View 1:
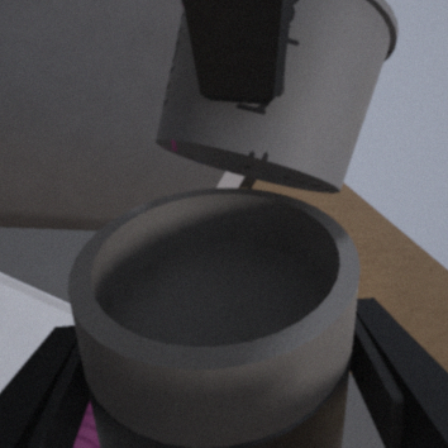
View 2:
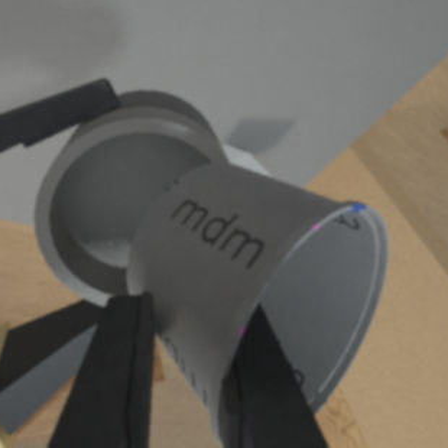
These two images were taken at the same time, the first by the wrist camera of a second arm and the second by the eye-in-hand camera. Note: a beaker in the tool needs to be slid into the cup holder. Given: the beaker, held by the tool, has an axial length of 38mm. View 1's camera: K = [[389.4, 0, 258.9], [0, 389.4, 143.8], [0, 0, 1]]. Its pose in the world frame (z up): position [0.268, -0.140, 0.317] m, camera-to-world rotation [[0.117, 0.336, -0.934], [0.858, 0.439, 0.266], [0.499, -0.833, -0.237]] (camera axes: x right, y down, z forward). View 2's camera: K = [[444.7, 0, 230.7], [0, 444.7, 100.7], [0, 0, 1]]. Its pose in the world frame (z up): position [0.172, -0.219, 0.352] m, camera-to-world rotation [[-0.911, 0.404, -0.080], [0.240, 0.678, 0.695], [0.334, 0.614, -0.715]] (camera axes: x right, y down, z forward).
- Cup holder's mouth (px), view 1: (218,248)
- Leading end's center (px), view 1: (247,168)
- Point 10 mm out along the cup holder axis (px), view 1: (217,206)
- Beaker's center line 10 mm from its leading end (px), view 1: (258,128)
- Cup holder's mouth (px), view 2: (143,218)
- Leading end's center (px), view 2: (200,240)
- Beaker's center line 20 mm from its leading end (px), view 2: (255,281)
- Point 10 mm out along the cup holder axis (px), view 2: (142,235)
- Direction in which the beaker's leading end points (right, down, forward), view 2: [-0.67, -0.25, 0.70]
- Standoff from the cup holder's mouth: 12 mm
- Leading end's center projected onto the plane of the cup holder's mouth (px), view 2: (196,220)
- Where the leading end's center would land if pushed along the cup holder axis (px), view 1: (248,214)
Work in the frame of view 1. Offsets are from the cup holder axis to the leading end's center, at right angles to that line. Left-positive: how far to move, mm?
7 mm
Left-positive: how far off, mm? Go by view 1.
-7 mm
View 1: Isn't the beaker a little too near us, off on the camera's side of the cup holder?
No
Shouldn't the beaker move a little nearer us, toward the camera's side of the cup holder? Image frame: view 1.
Yes
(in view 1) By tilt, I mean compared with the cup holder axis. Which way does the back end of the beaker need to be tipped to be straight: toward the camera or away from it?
The back end needs to be tipped toward the camera.
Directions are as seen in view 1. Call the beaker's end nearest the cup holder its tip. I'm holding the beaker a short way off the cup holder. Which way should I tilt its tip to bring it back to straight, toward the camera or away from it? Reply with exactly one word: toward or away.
away
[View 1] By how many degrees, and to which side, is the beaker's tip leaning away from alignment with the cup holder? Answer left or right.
17 degrees, left
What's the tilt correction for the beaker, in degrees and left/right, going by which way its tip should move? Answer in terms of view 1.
17° right
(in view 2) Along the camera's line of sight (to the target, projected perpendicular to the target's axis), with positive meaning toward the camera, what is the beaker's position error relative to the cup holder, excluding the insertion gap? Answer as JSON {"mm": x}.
{"mm": -2}
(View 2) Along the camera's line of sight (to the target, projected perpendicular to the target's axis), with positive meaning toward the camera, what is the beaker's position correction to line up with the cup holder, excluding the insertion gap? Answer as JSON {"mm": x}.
{"mm": 2}
